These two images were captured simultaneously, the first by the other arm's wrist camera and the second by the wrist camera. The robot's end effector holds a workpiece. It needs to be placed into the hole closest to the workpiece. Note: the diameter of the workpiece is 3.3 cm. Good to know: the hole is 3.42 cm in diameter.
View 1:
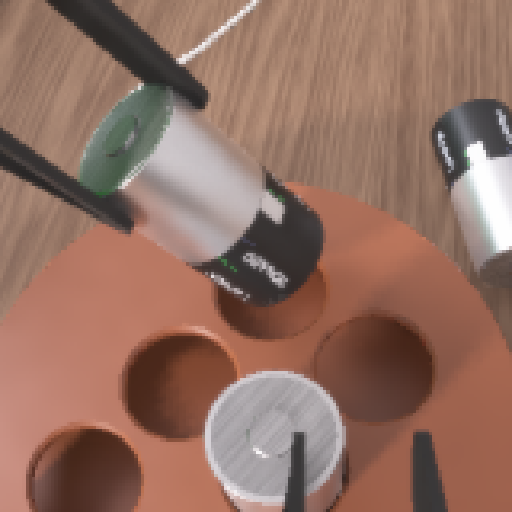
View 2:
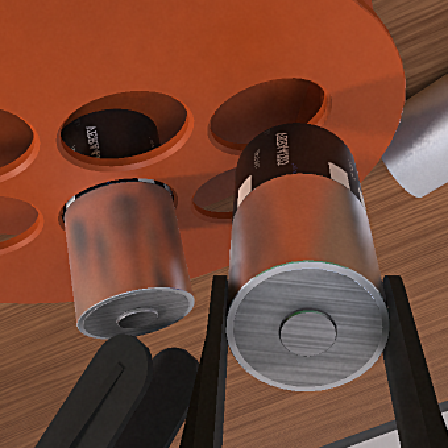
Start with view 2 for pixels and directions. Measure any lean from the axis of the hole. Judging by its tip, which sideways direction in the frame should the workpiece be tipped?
Left
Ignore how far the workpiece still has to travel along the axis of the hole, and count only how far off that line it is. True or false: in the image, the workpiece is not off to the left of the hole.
True
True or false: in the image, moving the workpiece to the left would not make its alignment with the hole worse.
True
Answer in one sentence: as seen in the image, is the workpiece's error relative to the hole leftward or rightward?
Its error is rightward.
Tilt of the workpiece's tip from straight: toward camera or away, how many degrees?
Away, 32°
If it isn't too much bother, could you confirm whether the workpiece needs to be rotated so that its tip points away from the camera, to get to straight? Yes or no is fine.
No
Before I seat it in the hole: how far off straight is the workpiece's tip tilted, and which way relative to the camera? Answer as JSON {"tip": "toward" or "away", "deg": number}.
{"tip": "away", "deg": 32}
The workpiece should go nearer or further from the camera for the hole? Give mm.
Nearer, 3 mm.
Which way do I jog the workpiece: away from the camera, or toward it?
toward
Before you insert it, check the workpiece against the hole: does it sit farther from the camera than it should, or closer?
Farther
